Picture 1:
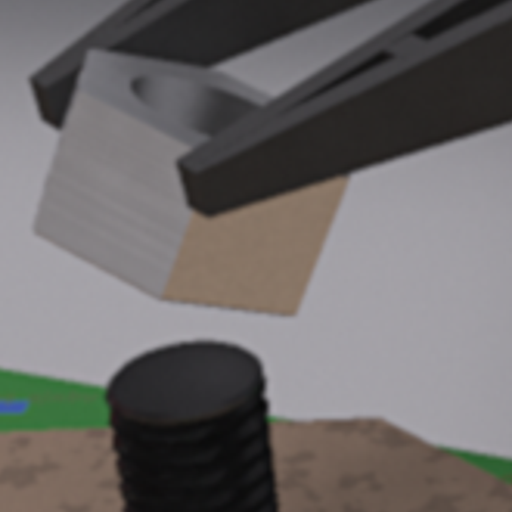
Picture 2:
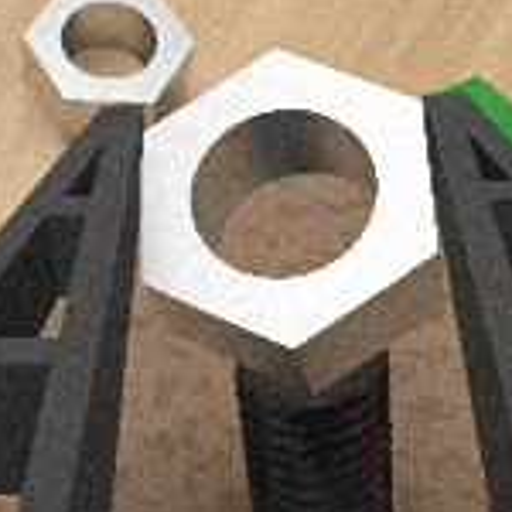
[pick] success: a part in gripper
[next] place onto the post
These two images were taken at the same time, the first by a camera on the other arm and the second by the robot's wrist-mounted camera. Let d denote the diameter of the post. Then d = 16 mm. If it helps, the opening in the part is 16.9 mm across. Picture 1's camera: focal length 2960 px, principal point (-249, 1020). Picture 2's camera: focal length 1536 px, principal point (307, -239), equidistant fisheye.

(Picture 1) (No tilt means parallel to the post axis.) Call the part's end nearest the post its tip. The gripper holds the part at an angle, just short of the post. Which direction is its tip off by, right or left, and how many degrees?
Left, 27 degrees

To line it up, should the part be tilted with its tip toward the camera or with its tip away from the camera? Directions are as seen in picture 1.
Tilt it 6° with its tip away from the camera.

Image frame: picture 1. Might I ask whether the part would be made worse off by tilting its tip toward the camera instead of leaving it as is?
Yes

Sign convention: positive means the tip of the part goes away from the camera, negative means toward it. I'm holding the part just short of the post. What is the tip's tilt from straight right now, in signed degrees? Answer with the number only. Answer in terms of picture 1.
-6
